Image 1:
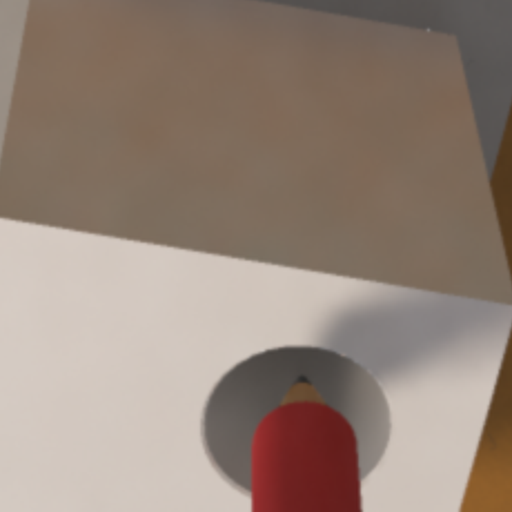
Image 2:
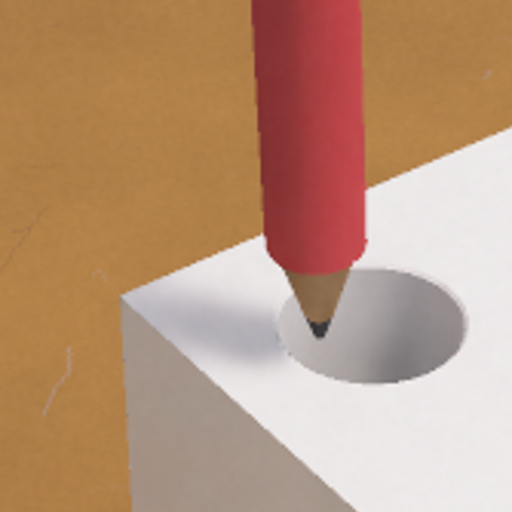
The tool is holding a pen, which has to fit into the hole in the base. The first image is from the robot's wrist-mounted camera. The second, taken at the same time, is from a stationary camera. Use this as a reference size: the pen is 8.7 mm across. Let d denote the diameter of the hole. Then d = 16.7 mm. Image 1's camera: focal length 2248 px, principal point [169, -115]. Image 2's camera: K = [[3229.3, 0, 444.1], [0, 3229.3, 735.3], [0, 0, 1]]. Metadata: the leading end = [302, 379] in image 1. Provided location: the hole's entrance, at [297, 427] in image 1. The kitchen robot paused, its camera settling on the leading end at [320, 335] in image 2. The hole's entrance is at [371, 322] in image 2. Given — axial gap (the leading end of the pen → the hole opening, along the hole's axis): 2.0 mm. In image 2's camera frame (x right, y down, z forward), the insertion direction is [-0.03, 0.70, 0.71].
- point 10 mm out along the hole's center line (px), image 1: [301, 498]
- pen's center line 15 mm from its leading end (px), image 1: [305, 477]
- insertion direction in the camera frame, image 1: [0.02, -0.37, 0.93]
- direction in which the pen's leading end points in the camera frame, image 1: [0.04, -0.32, 0.95]
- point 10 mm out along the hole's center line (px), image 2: [372, 230]
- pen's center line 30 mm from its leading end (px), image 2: [308, 54]
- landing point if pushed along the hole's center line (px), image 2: [320, 354]
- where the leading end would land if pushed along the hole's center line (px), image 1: [301, 366]
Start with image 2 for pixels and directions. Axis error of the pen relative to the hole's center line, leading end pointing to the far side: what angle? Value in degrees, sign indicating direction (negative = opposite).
3.3
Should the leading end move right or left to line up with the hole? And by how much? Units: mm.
right, 4.5 mm
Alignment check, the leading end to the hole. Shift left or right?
right
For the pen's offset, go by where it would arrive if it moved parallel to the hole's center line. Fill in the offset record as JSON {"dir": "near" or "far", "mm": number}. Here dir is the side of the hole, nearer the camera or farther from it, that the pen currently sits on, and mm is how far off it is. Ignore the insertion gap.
{"dir": "near", "mm": 4.6}
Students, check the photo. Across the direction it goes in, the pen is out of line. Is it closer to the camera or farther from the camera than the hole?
Closer
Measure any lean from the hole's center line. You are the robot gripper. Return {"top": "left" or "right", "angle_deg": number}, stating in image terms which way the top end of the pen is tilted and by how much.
{"top": "left", "angle_deg": 1.7}
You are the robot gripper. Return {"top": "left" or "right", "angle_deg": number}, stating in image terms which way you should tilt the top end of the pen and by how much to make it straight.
{"top": "right", "angle_deg": 1.7}
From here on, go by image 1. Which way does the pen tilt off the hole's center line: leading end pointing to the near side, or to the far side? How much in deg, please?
far side, 3.6°
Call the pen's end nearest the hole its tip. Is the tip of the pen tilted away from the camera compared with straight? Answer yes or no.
yes
